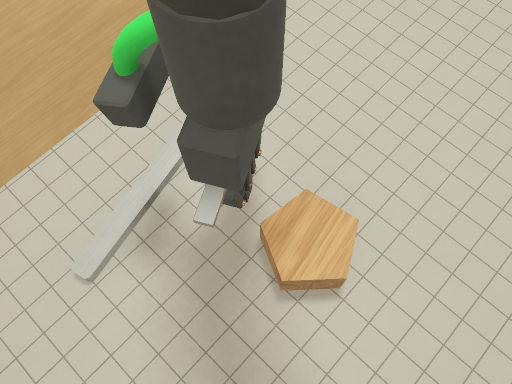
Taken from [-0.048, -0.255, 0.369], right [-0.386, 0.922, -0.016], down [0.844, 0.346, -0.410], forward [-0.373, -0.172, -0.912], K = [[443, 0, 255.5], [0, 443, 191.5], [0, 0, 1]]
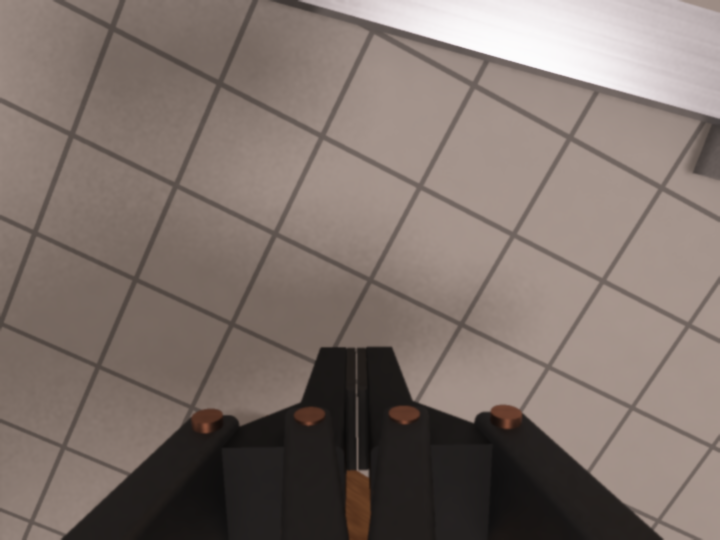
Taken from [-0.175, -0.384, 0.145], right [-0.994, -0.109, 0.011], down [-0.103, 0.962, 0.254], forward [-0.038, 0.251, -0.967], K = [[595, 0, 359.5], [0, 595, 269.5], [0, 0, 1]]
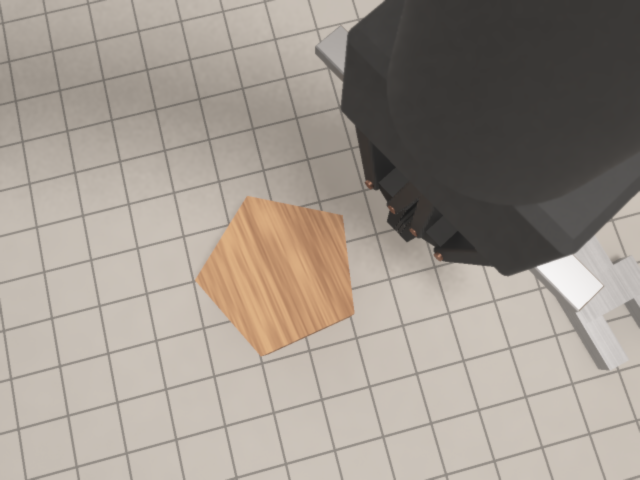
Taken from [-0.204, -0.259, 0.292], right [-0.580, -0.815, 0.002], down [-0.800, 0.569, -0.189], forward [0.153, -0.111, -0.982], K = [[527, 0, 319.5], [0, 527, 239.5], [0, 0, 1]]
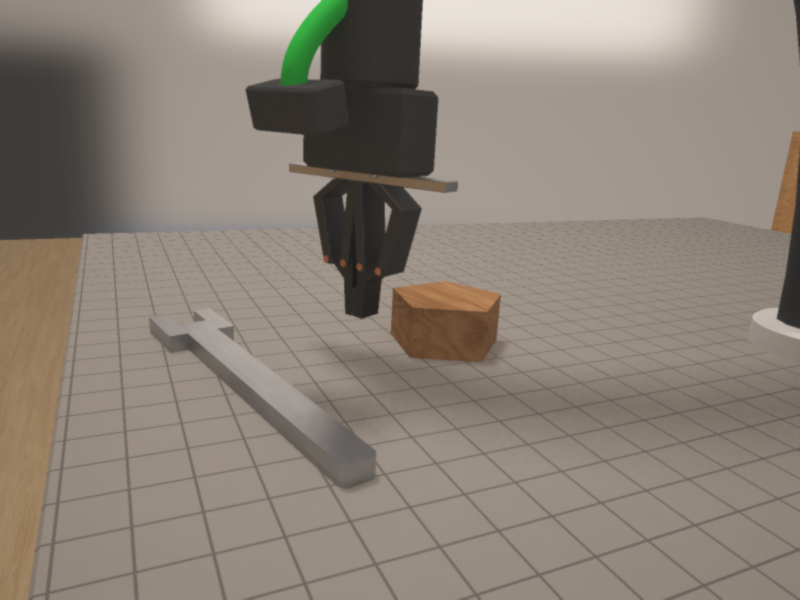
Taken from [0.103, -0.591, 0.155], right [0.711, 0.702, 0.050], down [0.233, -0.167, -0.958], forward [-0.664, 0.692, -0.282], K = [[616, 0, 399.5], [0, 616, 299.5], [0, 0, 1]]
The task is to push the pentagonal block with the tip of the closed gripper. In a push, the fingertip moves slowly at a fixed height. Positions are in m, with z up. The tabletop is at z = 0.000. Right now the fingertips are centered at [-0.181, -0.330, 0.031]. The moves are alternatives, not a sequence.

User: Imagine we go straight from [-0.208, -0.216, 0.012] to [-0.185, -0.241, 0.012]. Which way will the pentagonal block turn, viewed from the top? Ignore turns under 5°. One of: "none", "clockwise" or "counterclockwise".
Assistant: none

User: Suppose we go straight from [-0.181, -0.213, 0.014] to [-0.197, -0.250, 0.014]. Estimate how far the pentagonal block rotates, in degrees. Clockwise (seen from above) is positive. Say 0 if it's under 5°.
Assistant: -28

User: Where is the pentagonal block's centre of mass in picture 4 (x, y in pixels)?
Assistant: [445, 319]

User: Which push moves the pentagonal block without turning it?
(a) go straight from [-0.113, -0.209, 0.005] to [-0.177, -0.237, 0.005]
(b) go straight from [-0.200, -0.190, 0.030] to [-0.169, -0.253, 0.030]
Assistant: (b)

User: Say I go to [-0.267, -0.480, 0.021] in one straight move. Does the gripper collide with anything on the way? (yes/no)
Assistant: no
